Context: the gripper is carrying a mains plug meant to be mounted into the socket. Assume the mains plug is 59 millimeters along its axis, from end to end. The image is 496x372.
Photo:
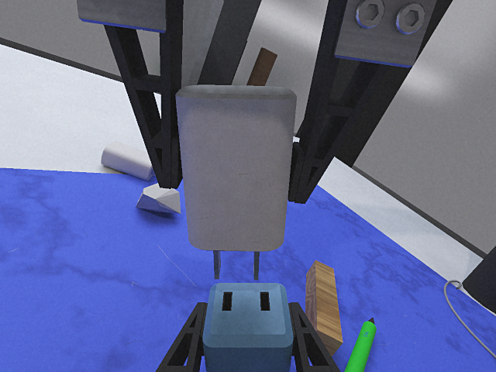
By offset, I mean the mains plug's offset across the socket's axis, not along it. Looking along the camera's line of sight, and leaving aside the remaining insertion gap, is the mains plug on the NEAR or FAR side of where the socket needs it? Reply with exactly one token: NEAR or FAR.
FAR

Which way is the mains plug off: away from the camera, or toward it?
away

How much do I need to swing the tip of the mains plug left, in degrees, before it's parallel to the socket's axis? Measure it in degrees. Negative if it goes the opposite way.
-1
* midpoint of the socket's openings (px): x=246, y=300
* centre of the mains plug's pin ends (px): x=236, y=273
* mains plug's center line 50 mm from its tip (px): x=237, y=124
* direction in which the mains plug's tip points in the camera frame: [-0.02, 0.90, 0.43]
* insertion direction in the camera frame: [0.00, 0.90, 0.44]
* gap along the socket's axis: 9.2 mm
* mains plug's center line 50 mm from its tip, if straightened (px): x=233, y=124
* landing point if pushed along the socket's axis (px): x=237, y=293
